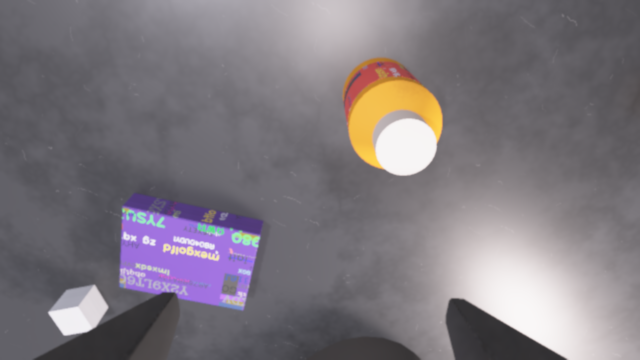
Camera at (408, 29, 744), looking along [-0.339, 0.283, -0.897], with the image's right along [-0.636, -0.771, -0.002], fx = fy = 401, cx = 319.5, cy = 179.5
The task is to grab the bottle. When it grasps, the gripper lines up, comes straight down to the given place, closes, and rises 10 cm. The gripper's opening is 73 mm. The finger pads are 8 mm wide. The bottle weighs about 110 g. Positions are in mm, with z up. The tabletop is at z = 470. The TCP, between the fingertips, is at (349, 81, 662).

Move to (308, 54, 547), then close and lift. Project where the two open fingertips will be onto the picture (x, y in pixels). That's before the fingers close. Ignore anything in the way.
(336, 171) and (469, 175)

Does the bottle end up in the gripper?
No.

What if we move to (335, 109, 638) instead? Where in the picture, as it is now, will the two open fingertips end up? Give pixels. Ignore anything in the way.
(175, 317) and (380, 321)

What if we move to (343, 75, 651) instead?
(217, 279) and (463, 285)
